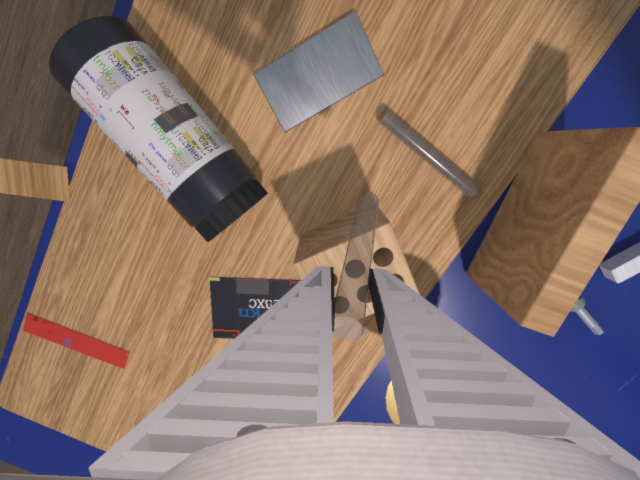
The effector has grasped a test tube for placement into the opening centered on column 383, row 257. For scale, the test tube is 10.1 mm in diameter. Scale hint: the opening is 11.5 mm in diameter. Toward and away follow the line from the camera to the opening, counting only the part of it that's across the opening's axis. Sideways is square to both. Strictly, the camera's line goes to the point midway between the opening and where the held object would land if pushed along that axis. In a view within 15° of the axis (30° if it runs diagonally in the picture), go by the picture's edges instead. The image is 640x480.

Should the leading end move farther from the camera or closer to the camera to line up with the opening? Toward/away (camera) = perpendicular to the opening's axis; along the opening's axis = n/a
Farther

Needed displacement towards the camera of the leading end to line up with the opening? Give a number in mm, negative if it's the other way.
-35

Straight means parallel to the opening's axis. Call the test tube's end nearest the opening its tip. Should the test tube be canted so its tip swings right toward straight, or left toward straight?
Left

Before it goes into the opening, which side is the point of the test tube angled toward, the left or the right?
It's angled toward the right.

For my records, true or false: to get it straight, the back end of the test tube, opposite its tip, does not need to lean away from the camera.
True

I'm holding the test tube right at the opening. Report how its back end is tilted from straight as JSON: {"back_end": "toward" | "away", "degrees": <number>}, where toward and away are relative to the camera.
{"back_end": "away", "degrees": 8.8}

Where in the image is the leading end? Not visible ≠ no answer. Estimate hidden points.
(368, 200)

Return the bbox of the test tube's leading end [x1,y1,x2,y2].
[359, 192, 378, 208]

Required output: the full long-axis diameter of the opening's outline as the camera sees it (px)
21 px

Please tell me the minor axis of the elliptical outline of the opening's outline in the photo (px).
19 px

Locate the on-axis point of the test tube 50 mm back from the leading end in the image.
(358, 258)

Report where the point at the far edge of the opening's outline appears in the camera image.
(388, 265)

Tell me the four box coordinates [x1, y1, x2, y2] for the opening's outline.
[373, 247, 393, 266]

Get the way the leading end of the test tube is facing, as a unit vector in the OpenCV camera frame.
[0.20, -0.53, 0.82]

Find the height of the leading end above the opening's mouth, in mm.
11 mm

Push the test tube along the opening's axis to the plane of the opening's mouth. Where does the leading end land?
(366, 197)
